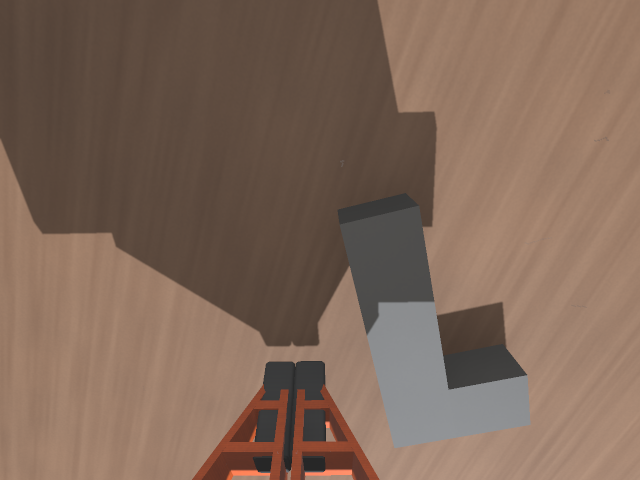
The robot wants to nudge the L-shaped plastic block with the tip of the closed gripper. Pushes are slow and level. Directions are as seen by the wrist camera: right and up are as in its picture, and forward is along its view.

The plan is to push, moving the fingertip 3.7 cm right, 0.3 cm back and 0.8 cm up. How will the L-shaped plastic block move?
It slides along with almost no turn.

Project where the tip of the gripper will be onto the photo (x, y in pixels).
[409, 348]

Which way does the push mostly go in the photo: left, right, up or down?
right

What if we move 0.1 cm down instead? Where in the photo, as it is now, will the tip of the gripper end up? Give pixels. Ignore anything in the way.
[296, 372]
